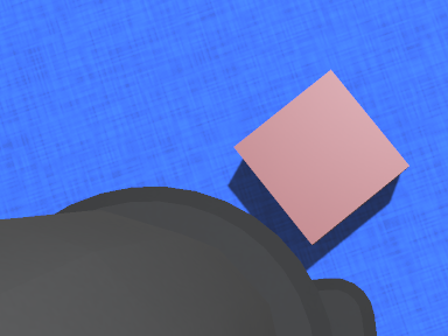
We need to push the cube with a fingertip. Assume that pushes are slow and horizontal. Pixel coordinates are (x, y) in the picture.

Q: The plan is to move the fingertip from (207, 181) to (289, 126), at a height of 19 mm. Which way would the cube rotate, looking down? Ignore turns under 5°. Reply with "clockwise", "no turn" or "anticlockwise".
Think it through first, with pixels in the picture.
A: In the picture, it goes mostly right.
The center of mass is at (321, 161).
The push's line passes above the center of mass.
Pushing right, above the center of mass, turns it clockwise.
Answer: clockwise
